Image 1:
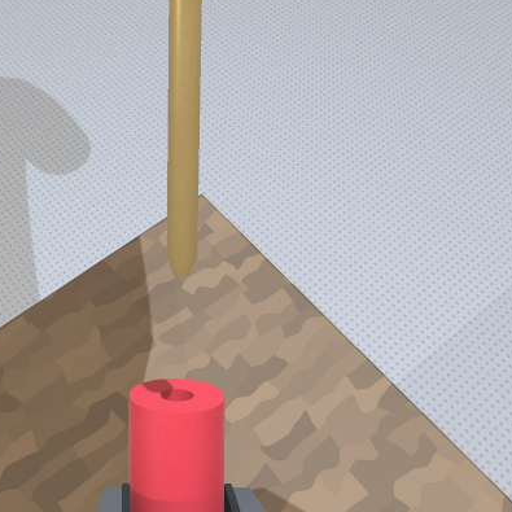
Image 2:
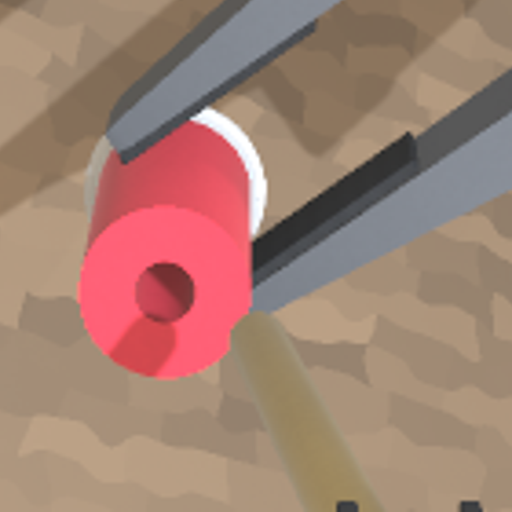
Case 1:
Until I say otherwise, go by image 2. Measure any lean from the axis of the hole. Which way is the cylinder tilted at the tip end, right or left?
Left

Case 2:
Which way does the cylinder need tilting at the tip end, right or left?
Right

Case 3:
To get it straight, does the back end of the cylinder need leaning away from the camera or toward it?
Away from the camera

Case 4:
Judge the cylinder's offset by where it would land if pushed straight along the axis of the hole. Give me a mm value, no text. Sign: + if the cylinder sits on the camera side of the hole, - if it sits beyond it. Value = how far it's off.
6.6

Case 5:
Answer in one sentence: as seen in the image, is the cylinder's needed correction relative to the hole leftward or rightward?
Its needed correction is leftward.
